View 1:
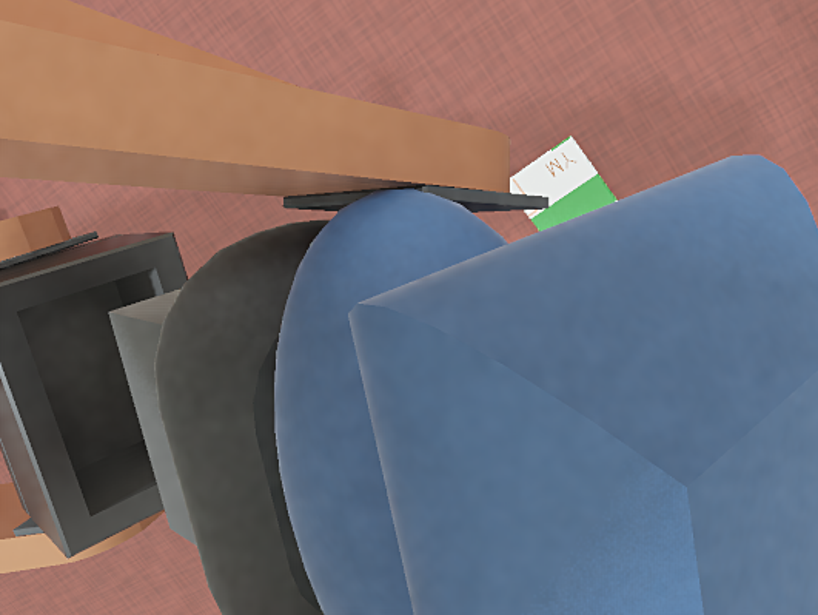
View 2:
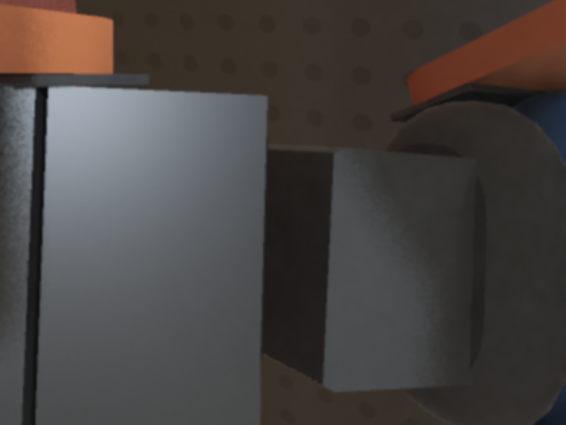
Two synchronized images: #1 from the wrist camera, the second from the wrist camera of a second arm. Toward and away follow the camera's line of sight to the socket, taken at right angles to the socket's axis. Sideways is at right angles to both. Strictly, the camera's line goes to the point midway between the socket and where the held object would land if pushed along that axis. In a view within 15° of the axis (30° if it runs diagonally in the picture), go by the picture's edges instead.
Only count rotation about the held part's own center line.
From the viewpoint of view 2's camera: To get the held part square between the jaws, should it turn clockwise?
No
